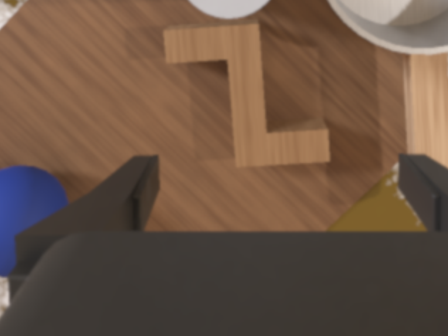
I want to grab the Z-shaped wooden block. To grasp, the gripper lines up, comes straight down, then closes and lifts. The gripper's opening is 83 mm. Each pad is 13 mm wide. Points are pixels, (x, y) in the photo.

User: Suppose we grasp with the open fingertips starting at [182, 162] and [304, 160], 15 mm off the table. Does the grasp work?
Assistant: No
